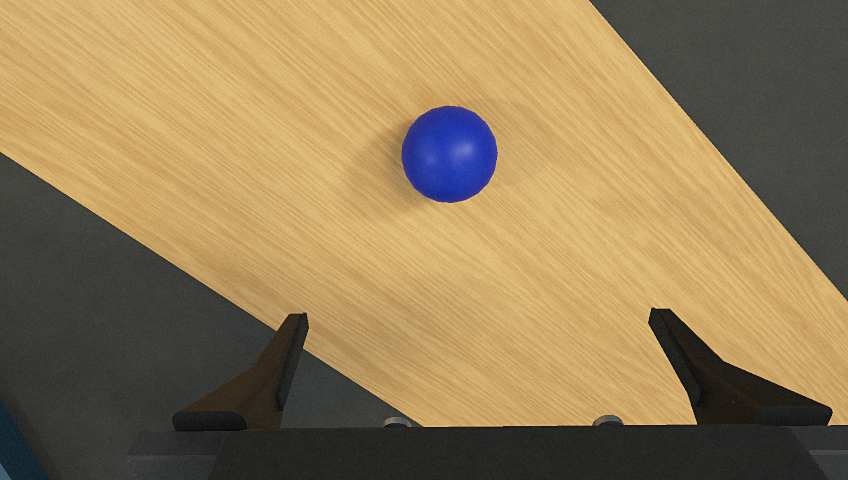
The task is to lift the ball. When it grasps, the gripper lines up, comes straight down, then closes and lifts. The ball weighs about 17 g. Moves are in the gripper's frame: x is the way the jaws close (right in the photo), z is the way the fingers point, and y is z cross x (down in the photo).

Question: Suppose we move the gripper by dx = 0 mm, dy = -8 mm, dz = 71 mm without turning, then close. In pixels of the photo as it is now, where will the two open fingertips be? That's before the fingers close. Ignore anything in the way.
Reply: (344, 181) and (584, 176)

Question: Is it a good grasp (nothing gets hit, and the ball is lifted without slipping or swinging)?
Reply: No.

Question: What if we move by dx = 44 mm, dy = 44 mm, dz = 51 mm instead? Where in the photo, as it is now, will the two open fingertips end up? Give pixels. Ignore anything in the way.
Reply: (467, 327) and (698, 324)

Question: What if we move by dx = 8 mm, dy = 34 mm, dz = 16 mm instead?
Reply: (359, 372) and (637, 369)

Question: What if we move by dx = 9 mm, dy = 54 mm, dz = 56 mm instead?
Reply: (376, 340) and (596, 337)

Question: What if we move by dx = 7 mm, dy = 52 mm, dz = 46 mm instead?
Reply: (368, 352) and (599, 349)
